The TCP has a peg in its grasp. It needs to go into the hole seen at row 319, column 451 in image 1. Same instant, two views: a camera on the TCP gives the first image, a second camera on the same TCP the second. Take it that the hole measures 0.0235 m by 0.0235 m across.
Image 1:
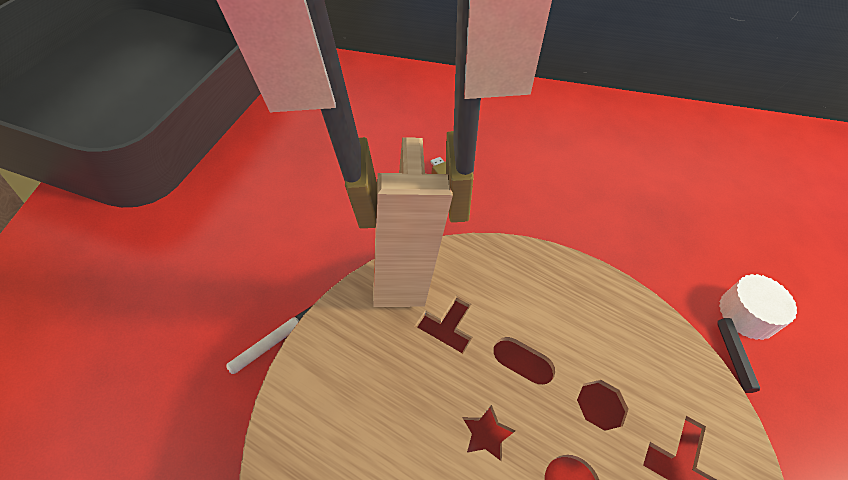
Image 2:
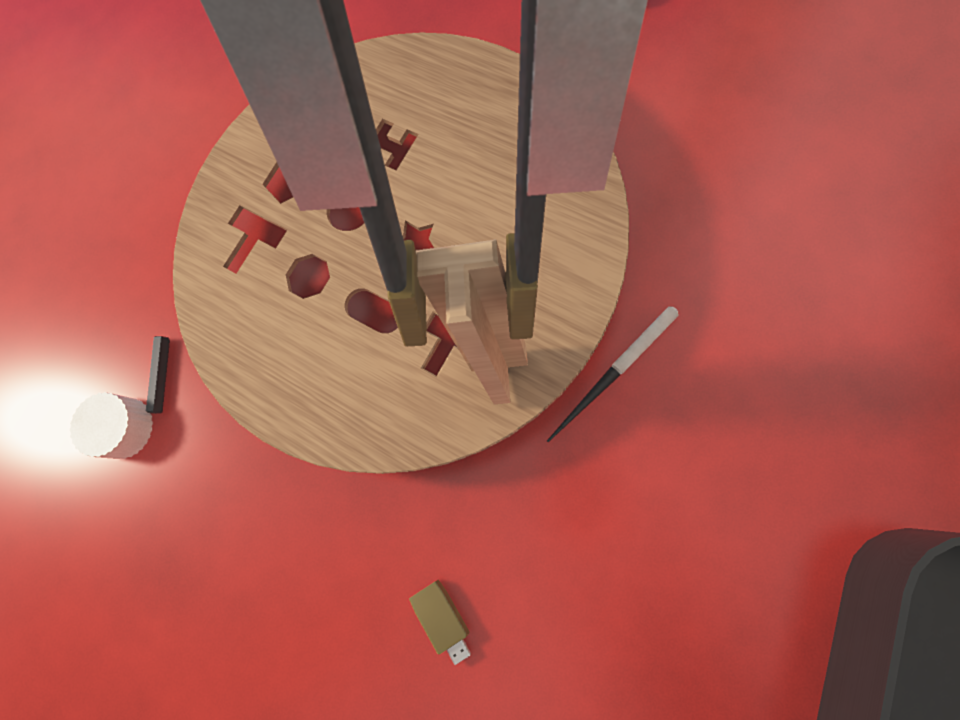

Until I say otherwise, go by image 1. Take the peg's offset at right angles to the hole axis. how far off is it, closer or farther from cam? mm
farther, 10.5 mm
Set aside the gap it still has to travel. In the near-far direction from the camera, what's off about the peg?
It's too far from the camera.
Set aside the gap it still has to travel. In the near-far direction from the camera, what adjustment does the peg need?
Move it nearer the camera.
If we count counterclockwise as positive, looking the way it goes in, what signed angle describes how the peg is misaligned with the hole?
34°
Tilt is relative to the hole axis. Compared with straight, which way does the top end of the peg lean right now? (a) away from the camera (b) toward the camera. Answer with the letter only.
b
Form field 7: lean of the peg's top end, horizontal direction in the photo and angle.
Right, 2°
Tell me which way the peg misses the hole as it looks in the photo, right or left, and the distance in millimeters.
Left, 26.6 millimeters
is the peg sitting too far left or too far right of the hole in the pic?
too far left
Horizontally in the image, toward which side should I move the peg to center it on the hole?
The right.
